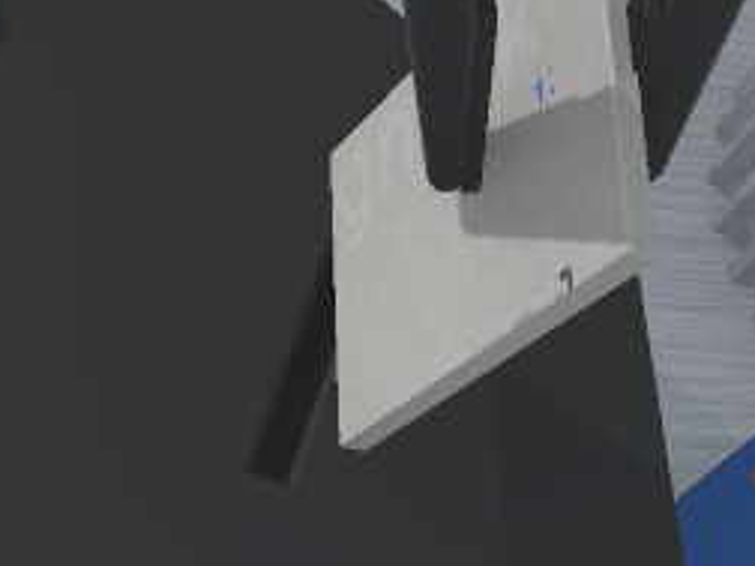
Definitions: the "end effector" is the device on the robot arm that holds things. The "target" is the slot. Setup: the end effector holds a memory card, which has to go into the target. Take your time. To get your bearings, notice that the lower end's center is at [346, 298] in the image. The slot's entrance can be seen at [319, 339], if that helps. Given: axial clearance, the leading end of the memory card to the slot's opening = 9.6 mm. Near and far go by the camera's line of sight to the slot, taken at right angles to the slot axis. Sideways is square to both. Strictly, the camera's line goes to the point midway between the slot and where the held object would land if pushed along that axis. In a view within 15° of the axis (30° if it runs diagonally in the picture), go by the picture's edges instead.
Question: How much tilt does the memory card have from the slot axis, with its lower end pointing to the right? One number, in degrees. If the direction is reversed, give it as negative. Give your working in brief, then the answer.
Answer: Lower end at [346, 298]
30 mm back along its center line: [602, 84]
If it were straight, that would be at [476, 61]
The difference has a component of 123.9 px to the right
At about 17.6 px/mm, that's 123.9 / 17.6 = 7.0 mm
Its top leans asin(7.0 / 30) = 13° that way, so its lower end points to the left
Answer: -13
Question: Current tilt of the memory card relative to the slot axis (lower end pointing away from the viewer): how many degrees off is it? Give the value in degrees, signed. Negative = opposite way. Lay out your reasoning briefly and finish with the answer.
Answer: Lower end at [346, 298]
30 mm back along its center line: [602, 84]
If it were straight, that would be at [476, 61]
The difference has a component of 55.2 px away from the viewer
At about 14.06 px/mm, that's 55.2 / 14.06 = 3.9 mm
Its top leans asin(3.9 / 30) = 7° that way, so its lower end points toward the viewer
Answer: -7
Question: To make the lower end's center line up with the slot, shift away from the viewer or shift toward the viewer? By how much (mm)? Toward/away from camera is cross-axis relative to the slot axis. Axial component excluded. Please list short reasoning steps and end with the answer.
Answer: Lower end at [346, 298], slot at [319, 339]
Gap along the axis ≈ 9.6 mm
Pushed straight in, it lands at [317, 351]
Its miss has a component of 11.6 px toward the viewer
Scale that way ≈ 11.07 px/mm
Offset = 11.6 / 11.07 = 1.0 mm
Answer: away, 1.0 mm
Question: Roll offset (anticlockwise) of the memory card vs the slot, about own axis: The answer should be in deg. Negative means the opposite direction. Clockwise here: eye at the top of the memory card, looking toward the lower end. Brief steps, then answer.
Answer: Across its lower end, its midline runs from [333, 296] to [358, 301]
Matched to the slot, that would run from [334, 292] to [357, 305]
So it's rolled about 19° anticlockwise
Answer: 19
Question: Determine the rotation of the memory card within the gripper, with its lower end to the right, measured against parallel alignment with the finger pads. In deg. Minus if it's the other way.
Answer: -30
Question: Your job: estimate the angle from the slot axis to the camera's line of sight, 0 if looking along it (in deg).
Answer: 28 deg
